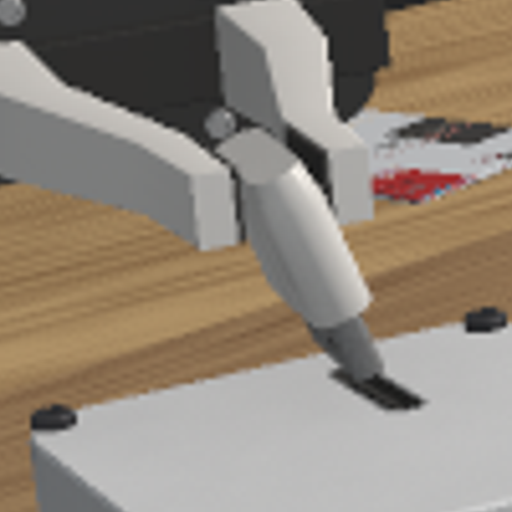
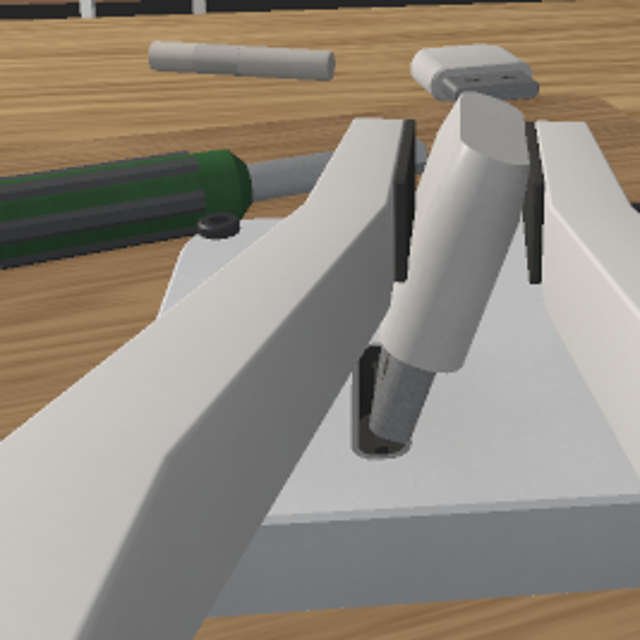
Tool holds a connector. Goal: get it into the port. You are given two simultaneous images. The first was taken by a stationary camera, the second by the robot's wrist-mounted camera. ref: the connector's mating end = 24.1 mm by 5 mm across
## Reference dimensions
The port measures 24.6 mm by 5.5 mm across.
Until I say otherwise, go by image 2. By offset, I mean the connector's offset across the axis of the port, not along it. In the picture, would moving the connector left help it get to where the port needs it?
Yes
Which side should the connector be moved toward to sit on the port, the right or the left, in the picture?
left
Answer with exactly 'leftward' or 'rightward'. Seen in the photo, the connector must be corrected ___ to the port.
leftward
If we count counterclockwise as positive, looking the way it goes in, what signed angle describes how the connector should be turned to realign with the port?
6°
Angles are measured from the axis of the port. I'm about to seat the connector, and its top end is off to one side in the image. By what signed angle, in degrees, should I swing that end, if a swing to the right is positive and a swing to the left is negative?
-19°
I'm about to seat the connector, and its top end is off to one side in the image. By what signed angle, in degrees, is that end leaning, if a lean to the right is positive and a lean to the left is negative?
19°
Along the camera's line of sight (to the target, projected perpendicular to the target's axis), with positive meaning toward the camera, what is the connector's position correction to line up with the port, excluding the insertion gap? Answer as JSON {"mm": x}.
{"mm": -5.0}
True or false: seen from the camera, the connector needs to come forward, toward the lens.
False
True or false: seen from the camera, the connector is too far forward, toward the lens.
True
